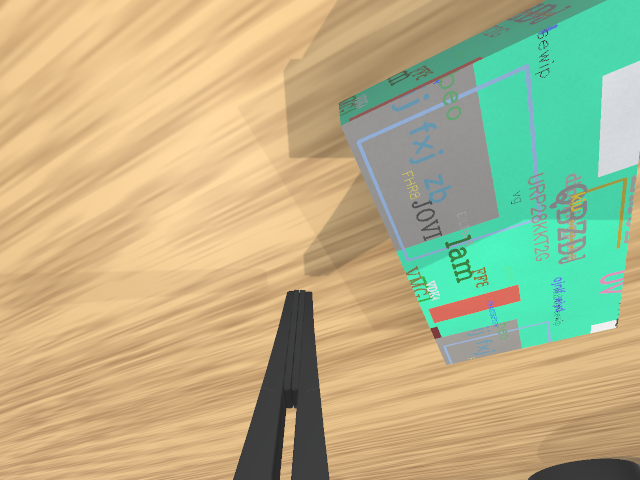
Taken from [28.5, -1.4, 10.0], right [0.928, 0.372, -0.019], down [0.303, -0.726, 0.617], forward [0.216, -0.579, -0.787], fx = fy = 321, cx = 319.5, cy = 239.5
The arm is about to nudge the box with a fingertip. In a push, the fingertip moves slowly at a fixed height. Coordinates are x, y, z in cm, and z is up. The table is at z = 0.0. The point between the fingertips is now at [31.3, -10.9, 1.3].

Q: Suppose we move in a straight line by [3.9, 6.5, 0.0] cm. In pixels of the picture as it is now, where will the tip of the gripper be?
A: [487, 203]

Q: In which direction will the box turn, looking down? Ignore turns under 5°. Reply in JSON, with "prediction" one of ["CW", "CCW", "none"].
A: {"prediction": "CW"}

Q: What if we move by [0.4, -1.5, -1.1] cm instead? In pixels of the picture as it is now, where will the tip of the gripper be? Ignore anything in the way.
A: [299, 302]

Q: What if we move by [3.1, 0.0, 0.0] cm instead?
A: [369, 319]

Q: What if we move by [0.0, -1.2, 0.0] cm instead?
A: [290, 317]
